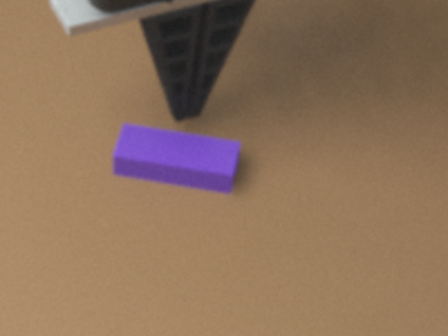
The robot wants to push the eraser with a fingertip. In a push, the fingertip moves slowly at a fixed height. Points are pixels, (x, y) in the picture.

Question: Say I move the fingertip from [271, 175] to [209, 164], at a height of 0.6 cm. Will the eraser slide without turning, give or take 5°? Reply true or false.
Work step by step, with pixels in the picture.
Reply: In the picture, it goes mostly left.
The center of mass is at [176, 158].
The push's line passes through the center of mass.
Pushing left, through the center of mass, slides it with almost no turn.
Answer: true
